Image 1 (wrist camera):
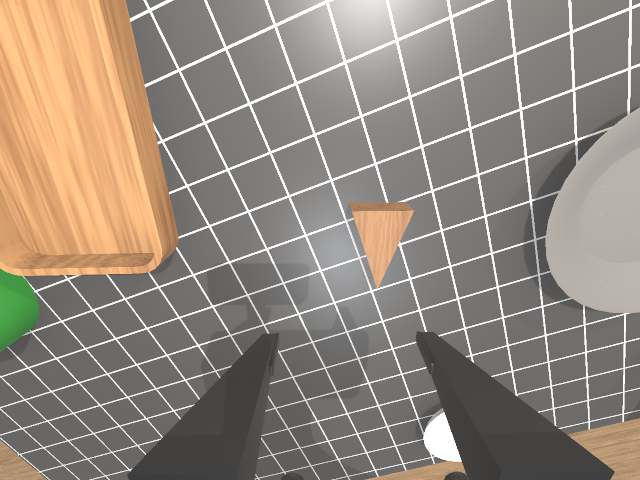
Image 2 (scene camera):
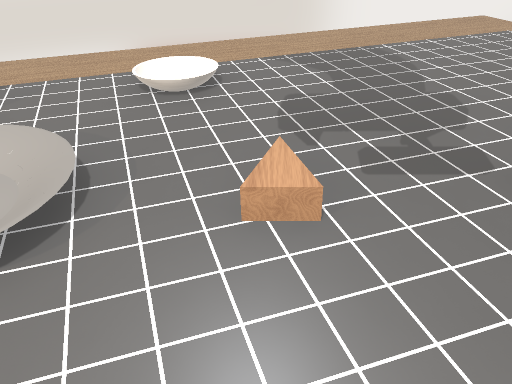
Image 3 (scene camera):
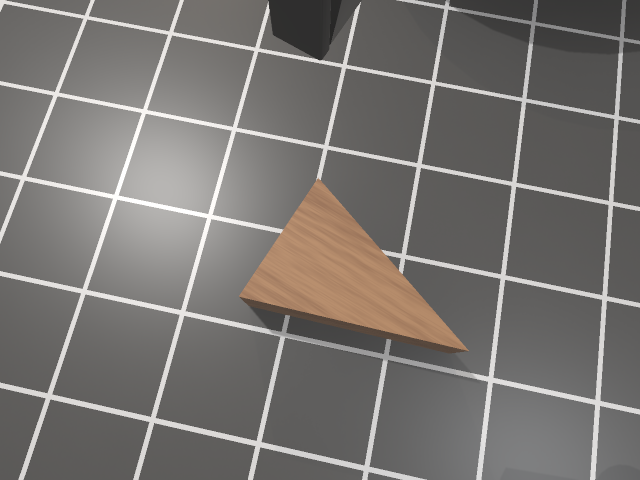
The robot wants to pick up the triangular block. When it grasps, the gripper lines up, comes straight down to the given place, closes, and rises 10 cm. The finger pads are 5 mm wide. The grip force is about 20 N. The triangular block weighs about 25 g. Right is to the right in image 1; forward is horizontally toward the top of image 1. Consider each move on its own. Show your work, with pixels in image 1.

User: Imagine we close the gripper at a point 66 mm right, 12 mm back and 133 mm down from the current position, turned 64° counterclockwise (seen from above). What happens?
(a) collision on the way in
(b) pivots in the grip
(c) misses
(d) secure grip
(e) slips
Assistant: Open fingertips: [395, 268] and [430, 211]
Their height above the table: 12 mm
Way in: clear.
Between the pads: nothing. They close 9 mm to the side of it.
Answer: c

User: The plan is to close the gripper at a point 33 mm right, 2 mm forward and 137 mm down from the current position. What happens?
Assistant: Open fingertips: [339, 224] and [408, 223]
Their height above the table: 9 mm
Way in: clear.
The fingers overlap it by 16 mm from their tips.
Width at the pads: 38 mm
Once gripped, the pads press on it about 20° from head-on.
Weight: about 25 g
Center of mass: [378, 233], 7 mm horizontally from the middle of where it's gripped
The pads can hold that.
Answer: It's held firmly, and lifts cleanly.

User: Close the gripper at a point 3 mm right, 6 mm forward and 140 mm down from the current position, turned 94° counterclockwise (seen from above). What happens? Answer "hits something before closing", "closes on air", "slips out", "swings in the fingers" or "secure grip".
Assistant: Open fingertips: [335, 184] and [339, 249]
Their height above the table: 6 mm
Way in: clear.
Between the pads: nothing. They close 8 mm to the side of it.
Answer: closes on air

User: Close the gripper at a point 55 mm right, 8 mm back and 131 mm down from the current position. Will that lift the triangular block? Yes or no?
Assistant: Open fingertips: [365, 237] and [435, 236]
Their height above the table: 14 mm
Way in: a finger hits the triangular block at [366, 244].
Answer: No

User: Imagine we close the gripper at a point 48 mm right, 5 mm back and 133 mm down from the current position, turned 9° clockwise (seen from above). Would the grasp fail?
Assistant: Open fingertips: [357, 228] and [425, 237]
Their height above the table: 13 mm
Way in: a finger hits the triangular block at [358, 231].
Answer: Yes.
